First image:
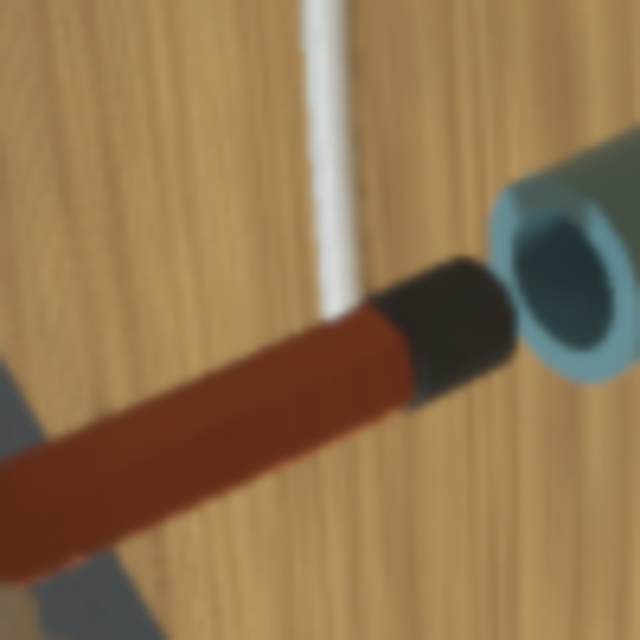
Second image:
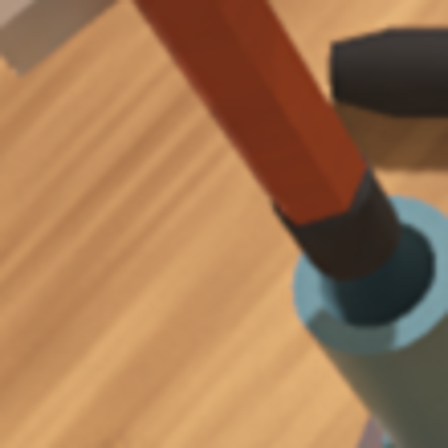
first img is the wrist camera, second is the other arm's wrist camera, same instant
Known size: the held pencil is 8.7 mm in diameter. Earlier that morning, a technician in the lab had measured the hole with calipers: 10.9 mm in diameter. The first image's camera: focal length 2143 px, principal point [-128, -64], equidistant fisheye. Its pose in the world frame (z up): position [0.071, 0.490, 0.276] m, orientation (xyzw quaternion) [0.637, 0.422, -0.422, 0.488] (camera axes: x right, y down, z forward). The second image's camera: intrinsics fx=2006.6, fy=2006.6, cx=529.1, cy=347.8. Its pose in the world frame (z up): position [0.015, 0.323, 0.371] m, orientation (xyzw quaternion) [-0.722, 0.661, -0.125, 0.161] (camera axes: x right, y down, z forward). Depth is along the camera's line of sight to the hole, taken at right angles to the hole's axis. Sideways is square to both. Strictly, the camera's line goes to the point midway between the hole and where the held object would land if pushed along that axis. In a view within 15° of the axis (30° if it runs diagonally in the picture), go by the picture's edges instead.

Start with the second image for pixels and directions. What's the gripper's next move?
It's lined up and straight, so guide it straight in.
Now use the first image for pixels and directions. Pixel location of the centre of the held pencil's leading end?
[488, 307]
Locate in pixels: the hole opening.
[561, 281]
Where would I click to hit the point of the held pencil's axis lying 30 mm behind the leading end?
[134, 471]
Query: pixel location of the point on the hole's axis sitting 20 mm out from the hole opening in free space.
[346, 386]
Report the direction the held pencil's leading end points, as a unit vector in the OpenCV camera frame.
[0.88, -0.27, 0.39]
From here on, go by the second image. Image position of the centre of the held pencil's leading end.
[356, 241]
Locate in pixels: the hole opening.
[377, 273]
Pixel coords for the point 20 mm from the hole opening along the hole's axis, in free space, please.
[299, 152]
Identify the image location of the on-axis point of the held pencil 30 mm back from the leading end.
[224, 37]
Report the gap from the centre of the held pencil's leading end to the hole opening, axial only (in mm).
6.6 mm
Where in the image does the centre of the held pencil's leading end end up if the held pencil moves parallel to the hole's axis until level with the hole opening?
[380, 279]
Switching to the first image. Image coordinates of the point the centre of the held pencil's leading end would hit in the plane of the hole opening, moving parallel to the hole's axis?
[555, 273]
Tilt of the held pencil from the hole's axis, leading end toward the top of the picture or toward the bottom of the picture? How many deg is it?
0°
